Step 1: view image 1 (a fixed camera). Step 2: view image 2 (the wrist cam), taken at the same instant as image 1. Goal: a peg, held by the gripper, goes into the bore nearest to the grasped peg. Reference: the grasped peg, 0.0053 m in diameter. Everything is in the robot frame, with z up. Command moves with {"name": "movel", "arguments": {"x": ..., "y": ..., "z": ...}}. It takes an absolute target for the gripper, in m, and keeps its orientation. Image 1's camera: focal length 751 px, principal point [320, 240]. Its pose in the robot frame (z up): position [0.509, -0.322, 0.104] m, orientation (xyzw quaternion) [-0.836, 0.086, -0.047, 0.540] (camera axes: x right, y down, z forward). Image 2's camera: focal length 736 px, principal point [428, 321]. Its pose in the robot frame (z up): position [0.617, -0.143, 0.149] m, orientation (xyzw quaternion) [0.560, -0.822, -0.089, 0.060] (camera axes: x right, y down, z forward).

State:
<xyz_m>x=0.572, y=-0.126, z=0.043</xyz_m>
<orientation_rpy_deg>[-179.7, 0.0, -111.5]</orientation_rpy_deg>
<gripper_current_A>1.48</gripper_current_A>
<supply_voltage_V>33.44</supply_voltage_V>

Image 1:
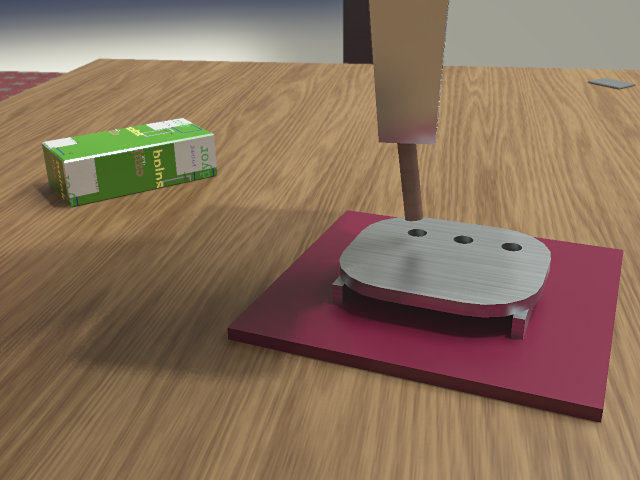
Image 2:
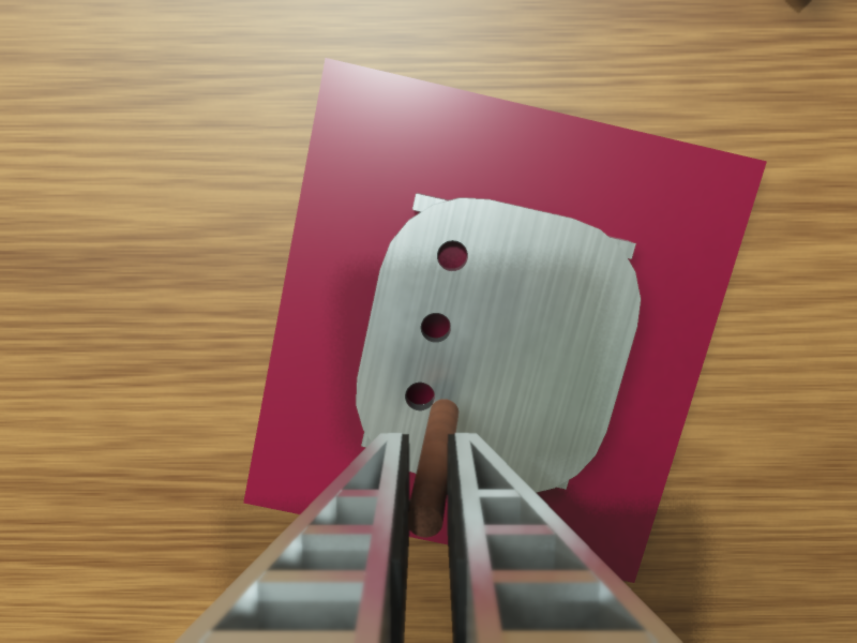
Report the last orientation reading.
[-179.7, 0.0, -111.5]
